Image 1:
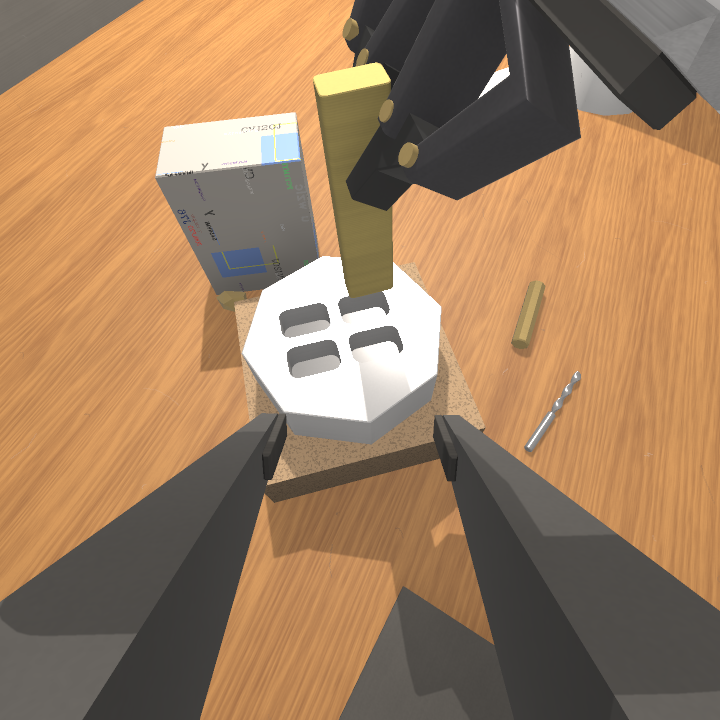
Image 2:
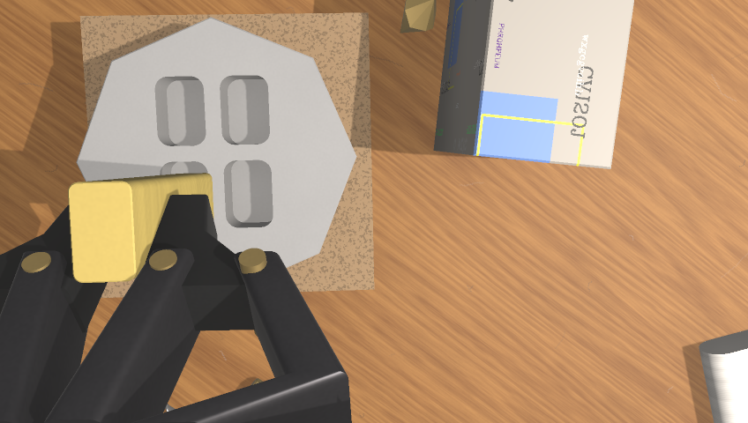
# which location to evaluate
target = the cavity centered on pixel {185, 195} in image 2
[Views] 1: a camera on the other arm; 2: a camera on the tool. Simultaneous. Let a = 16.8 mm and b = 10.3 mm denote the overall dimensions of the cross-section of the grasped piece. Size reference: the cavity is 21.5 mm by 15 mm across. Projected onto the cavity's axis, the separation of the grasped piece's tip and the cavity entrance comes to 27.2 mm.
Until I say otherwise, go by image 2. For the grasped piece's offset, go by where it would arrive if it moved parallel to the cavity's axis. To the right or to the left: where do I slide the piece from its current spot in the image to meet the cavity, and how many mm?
To the left, 9.5 mm
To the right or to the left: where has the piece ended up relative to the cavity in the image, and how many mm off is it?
To the right, 9.5 mm
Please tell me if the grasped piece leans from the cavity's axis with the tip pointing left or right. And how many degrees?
Left, 1°
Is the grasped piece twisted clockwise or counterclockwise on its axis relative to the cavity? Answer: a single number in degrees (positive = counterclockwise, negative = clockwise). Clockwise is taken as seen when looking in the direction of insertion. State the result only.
0
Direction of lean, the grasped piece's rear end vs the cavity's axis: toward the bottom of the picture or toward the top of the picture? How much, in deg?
Up, 2°
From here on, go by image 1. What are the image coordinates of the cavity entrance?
x=375, y=343
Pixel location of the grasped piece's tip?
x=368, y=283
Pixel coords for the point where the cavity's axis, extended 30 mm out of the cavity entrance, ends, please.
x=375, y=298
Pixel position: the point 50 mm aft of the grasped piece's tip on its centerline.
x=358, y=160
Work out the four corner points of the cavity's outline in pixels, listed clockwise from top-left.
x=346, y=334, x=395, y=323, x=405, y=352, x=355, y=364
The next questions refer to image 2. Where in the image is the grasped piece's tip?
x=194, y=203
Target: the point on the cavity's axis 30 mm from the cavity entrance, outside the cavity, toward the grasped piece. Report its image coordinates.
x=156, y=205
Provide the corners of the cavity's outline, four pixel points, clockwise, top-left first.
x=159, y=162, x=207, y=161, x=210, y=228, x=163, y=229
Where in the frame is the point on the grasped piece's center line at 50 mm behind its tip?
x=139, y=220
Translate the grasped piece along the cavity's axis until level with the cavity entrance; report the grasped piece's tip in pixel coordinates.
x=215, y=195
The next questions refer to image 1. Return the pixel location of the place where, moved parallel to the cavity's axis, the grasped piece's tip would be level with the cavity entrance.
x=370, y=325
